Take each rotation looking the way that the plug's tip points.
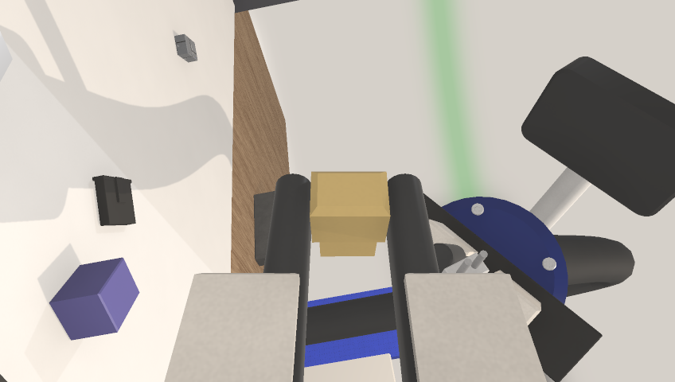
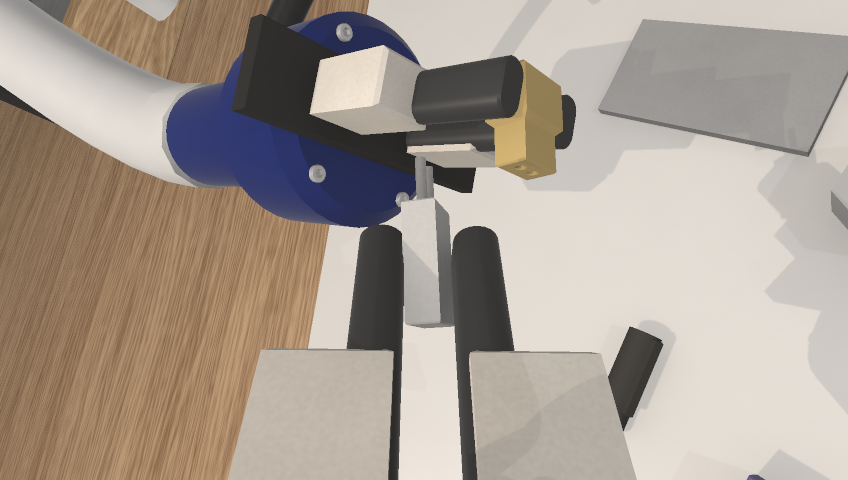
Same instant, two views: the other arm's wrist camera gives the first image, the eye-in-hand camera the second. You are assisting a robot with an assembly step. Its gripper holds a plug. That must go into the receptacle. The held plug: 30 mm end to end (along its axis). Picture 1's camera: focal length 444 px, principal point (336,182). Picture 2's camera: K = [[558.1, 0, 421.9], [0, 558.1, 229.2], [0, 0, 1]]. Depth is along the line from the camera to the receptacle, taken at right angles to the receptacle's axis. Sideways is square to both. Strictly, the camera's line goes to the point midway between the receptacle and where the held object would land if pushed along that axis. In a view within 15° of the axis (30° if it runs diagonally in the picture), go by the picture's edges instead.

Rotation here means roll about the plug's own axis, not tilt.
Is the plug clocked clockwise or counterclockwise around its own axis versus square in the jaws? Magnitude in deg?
17 deg counterclockwise
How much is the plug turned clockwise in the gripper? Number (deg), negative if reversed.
-17
